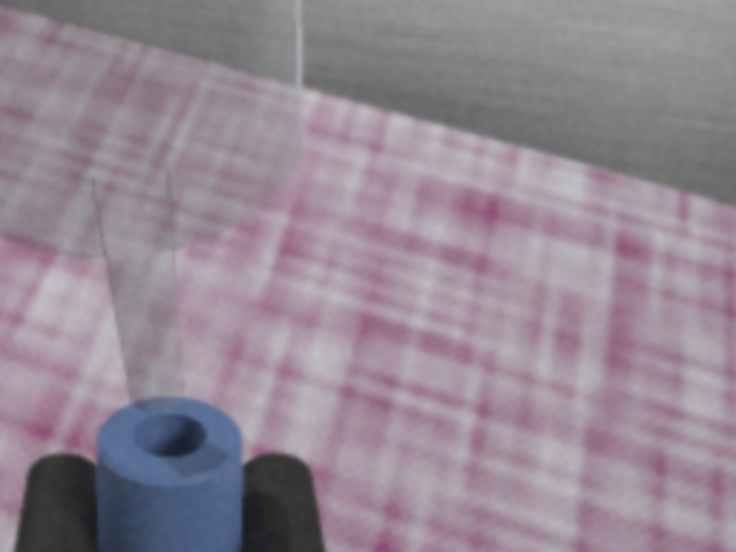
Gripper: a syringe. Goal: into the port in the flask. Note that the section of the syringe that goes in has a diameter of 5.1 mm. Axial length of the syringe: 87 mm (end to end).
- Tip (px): [156, 391]
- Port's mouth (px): [169, 434]
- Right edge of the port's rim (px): [206, 434]
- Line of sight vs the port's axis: 55.1°
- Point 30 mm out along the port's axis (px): [169, 56]
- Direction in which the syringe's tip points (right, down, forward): [0.08, 0.83, 0.56]
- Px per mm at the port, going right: 13.1
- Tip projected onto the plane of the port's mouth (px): [156, 440]

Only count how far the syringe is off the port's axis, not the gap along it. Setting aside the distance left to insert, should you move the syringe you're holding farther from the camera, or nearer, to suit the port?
Farther

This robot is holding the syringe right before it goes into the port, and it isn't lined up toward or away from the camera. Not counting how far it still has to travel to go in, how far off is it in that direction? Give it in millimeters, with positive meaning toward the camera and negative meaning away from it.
+0.7 mm

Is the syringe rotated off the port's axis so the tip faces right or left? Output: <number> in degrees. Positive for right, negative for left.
4.5

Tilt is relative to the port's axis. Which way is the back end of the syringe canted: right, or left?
It's canted left.

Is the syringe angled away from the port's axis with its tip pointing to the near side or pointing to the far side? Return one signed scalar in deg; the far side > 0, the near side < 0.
15.6

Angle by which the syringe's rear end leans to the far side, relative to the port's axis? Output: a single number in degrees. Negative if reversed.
-15.6
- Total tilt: 16.3°
